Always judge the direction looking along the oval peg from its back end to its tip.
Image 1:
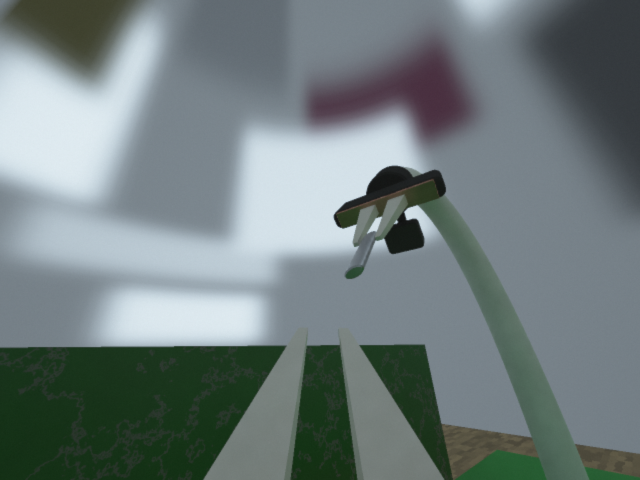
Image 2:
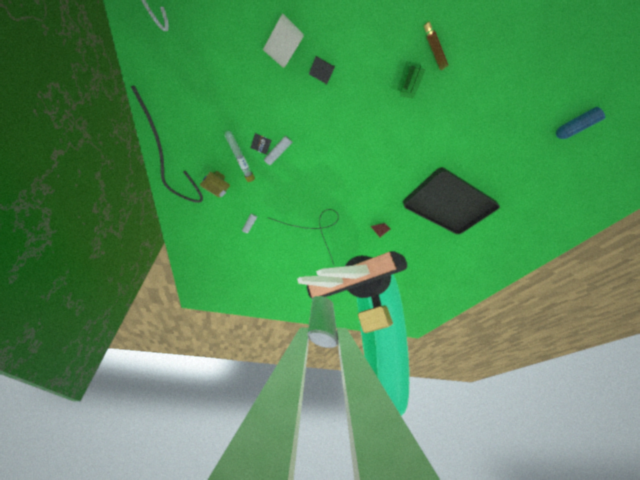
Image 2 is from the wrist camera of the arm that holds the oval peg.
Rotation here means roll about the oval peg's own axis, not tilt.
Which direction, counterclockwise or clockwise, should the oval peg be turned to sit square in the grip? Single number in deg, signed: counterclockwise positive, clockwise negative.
19
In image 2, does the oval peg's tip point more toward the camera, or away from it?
Away
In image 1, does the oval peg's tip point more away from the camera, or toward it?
Toward
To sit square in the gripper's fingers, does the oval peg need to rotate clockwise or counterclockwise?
Counterclockwise
